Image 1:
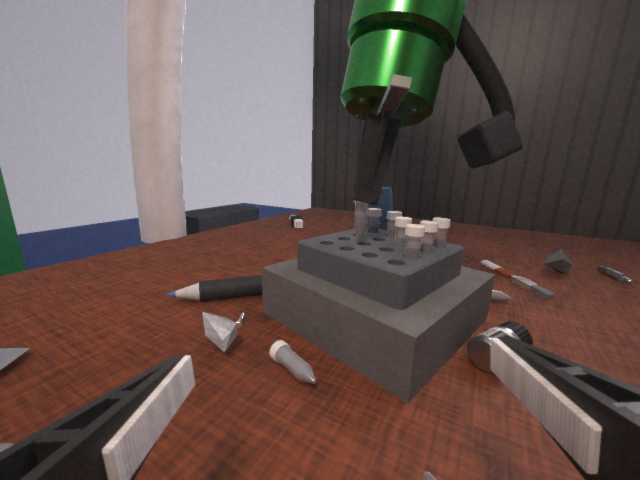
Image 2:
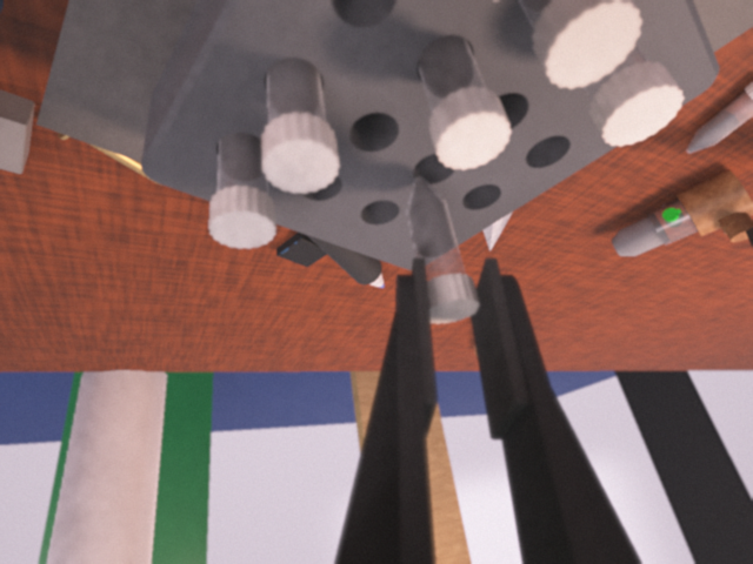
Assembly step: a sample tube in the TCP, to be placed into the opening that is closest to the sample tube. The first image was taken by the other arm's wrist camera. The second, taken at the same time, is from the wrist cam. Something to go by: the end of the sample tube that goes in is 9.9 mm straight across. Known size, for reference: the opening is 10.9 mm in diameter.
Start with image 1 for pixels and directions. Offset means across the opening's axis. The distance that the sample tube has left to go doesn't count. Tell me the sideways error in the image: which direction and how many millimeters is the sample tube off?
Left, 3.4 mm

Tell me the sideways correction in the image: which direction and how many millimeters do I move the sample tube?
Right, 3.4 mm

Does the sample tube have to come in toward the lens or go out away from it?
in

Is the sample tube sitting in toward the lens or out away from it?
out

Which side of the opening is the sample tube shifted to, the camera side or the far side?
The far side, 3.3 mm.
